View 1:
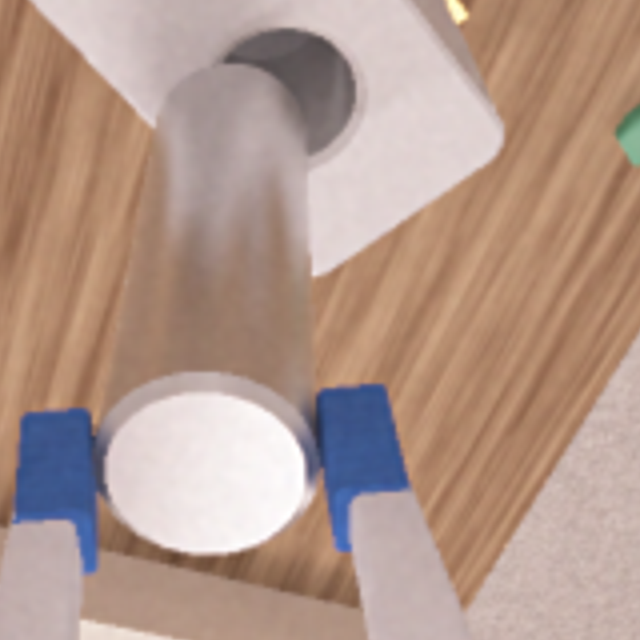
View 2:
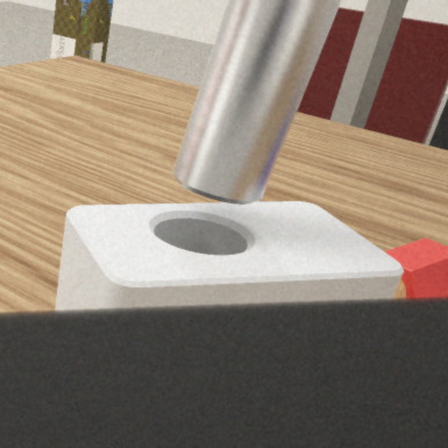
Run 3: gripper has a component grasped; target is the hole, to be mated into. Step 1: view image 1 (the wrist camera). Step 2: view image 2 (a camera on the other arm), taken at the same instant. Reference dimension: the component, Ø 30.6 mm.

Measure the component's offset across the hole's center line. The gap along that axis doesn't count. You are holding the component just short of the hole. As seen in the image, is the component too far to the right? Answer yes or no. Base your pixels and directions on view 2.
Yes

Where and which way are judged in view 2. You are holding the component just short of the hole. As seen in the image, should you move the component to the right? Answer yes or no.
No

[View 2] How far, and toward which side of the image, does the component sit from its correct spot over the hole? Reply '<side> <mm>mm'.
right 1.1mm

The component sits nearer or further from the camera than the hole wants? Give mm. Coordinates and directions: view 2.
Further, 12.0 mm.

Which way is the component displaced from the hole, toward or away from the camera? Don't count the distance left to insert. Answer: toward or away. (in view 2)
away

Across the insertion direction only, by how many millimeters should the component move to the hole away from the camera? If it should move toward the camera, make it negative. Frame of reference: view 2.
-12.0 mm

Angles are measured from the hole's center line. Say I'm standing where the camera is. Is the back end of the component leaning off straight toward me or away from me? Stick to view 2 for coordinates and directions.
Away

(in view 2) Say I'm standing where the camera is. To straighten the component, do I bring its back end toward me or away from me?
Toward

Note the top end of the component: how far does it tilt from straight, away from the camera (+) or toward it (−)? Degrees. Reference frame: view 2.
5°

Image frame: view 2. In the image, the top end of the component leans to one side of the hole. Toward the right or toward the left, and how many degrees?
Toward the right, 6°

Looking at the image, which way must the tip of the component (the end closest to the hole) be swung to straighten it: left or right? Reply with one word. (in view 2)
right
